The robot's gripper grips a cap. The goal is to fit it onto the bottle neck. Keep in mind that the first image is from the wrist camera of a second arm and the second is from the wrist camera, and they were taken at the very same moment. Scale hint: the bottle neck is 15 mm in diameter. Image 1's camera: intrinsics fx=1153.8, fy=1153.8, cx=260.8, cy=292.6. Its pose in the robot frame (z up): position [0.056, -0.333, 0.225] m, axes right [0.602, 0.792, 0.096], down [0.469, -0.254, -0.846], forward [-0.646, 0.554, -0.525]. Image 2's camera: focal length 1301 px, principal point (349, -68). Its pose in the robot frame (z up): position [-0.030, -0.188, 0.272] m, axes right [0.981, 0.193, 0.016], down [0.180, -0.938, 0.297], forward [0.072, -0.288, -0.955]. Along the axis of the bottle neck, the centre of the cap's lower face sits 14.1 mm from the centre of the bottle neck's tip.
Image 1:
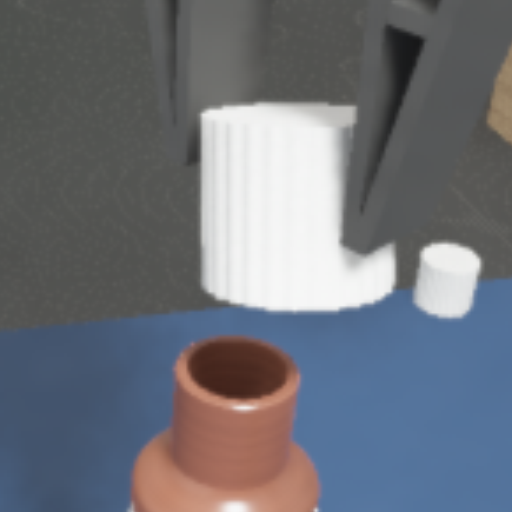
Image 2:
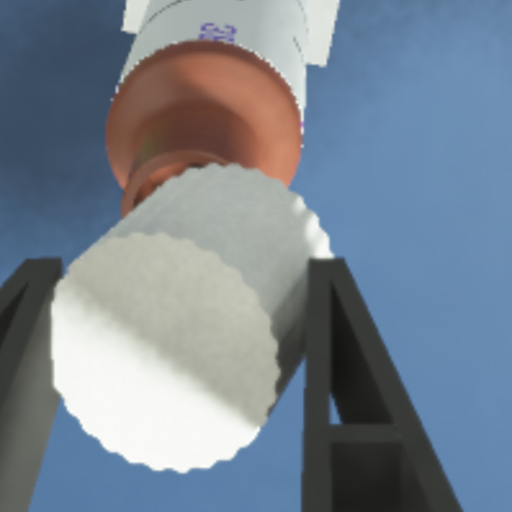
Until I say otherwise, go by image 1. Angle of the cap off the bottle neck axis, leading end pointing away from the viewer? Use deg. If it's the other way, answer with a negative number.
-16
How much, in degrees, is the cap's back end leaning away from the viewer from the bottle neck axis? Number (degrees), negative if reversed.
16
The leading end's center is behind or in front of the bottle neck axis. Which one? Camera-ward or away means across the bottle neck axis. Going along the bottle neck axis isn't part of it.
In front
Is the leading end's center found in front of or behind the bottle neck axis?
In front
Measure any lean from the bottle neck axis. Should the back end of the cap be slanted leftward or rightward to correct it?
It should be slanted rightward.
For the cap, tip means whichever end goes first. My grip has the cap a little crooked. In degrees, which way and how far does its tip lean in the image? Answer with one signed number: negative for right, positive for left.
-6°
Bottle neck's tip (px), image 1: (237, 368)
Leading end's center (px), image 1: (297, 283)
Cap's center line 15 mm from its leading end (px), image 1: (299, 150)
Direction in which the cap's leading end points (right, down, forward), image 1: [-0.01, 0.96, 0.27]
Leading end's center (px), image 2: (231, 267)
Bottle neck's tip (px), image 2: (188, 213)
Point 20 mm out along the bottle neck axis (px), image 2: (167, 319)
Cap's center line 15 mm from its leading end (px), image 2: (176, 333)
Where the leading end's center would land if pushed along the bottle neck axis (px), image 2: (240, 197)
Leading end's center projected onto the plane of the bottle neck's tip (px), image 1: (283, 384)
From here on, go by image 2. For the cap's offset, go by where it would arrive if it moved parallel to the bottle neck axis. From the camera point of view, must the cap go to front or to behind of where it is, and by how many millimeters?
To behind, 2.9 mm
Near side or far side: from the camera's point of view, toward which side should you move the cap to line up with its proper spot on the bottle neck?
Far side
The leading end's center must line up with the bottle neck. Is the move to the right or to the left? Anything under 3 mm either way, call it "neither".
Left
